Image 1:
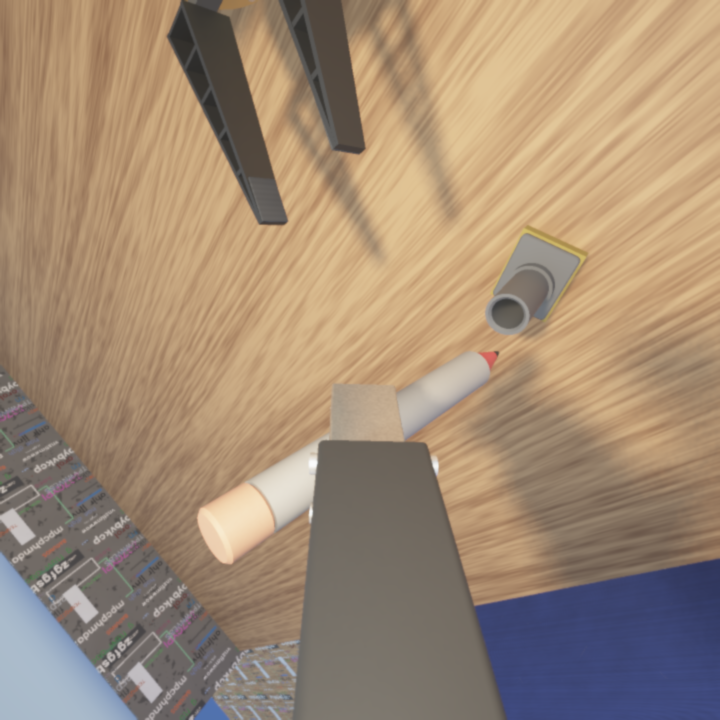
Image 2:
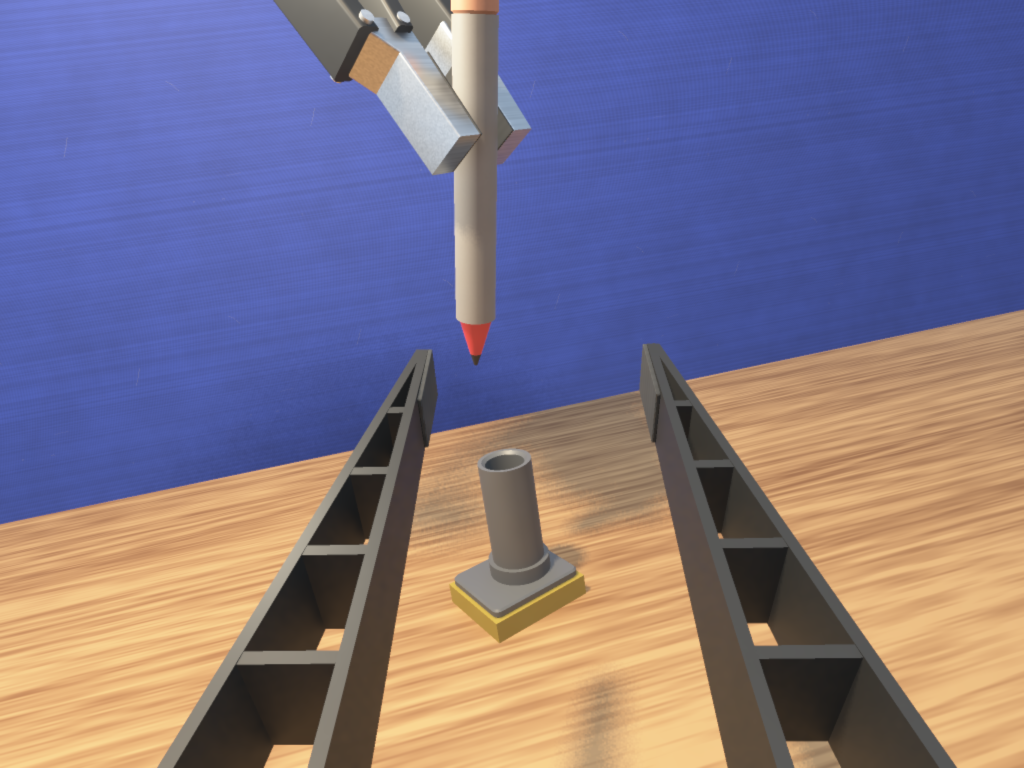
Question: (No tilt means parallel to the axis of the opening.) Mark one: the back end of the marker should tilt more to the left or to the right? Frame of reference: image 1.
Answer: right
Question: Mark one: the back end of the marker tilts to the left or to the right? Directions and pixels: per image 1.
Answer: left
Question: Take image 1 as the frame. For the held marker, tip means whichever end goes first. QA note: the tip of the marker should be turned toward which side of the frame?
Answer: Left
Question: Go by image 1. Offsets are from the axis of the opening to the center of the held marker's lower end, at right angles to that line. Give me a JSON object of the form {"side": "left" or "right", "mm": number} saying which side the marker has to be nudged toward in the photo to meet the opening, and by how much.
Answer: {"side": "left", "mm": 8.0}
